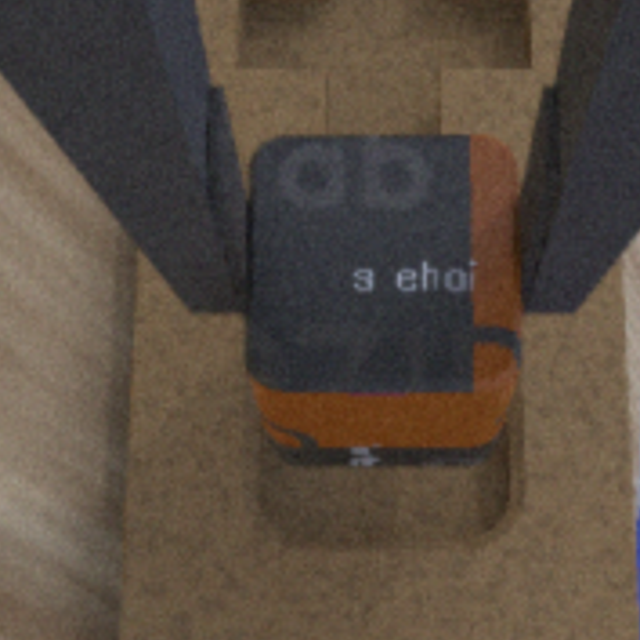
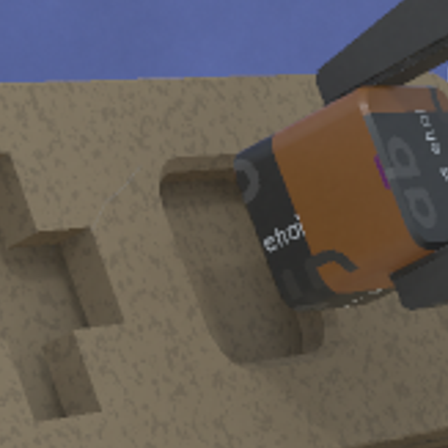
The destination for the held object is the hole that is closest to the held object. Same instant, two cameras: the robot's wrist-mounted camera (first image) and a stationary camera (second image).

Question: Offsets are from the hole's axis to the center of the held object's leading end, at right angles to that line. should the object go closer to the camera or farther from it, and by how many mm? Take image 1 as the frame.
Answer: closer to the camera, 2.2 mm
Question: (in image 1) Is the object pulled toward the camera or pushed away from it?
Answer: pushed
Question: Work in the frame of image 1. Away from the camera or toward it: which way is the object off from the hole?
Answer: away
